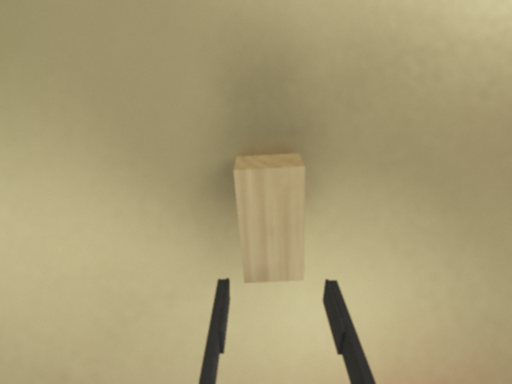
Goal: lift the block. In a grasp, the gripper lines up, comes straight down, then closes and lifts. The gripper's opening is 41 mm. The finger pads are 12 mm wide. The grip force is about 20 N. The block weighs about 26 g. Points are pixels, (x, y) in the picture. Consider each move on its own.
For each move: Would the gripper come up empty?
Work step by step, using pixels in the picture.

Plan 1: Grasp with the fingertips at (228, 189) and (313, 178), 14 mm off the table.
Way in: clear.
The fingers overlap it by 8 mm from their tips.
Width at the pads: 31 mm
Once gripped, the pads press on it about 5° from head-on.
Weight: about 26 g
Center of mass: (270, 219), 21 mm horizontally from the middle of where it's gripped
The pads can hold that.
Answer: No.

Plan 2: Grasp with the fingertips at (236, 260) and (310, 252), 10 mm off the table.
Way in: clear.
The fingers overlap it by 12 mm from their tips.
Width at the pads: 32 mm
Once gripped, the pads press on it about 5° from head-on.
Weight: about 26 g
Center of mass: (270, 219), 24 mm horizontally from the middle of where it's gripped
The pads can hold that.
Answer: No.

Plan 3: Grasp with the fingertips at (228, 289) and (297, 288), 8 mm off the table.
Way in: clear.
Between the pads: nothing. They close 10 mm to the side of it.
Answer: Yes.

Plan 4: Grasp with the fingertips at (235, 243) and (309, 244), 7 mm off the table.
Way in: clear.
The fingers overlap it by 15 mm from their tips.
Width at the pads: 31 mm
Once gripped, the pads press on it head-on.
Weight: about 26 g
Center of mass: (270, 219), 17 mm horizontally from the middle of where it's gripped
The pads can hold that.
Answer: No.

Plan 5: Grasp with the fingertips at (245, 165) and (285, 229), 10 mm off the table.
Way in: a finger hits the block at (234, 178).
Answer: Yes.

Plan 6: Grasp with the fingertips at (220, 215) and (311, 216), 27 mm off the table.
Way in: clear.
Between the pads: nothing. They close 6 mm short of it.
Answer: Yes.
